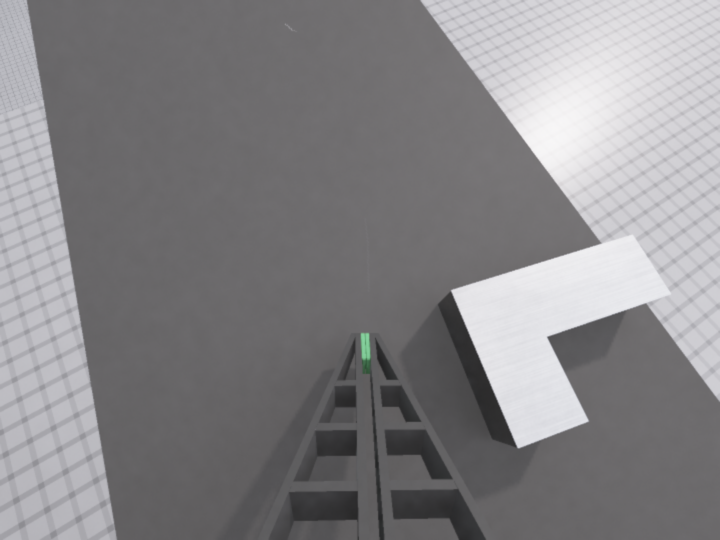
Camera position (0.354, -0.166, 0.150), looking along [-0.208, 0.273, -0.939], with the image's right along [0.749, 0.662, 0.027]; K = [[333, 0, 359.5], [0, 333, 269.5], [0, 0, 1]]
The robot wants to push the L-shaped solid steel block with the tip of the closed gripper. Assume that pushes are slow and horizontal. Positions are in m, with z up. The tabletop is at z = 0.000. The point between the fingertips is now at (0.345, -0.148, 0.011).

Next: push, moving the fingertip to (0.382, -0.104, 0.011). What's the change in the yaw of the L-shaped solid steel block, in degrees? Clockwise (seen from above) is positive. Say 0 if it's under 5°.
0
